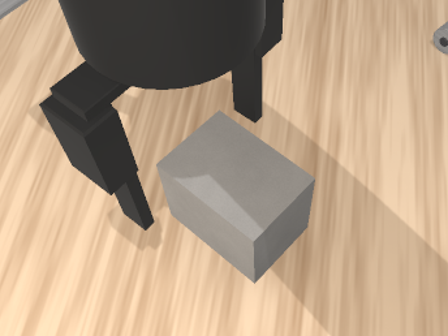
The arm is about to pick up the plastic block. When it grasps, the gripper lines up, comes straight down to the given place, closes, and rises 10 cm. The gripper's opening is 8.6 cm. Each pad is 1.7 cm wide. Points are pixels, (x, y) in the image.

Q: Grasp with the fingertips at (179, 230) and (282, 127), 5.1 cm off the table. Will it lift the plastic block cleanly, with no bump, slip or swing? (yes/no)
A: yes
